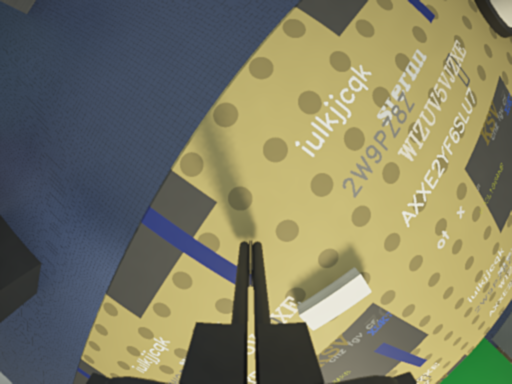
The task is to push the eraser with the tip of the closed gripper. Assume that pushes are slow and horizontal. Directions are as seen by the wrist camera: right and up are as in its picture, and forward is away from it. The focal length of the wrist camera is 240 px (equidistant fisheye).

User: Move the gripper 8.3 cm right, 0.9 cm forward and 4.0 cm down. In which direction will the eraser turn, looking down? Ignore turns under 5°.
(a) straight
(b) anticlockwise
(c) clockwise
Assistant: c

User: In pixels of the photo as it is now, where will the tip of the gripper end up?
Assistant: (353, 289)

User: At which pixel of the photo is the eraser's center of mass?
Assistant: (334, 300)

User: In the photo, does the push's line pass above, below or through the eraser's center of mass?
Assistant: Above it

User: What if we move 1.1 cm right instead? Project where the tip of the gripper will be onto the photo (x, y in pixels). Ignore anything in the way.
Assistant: (266, 248)

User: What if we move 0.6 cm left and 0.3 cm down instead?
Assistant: (242, 251)
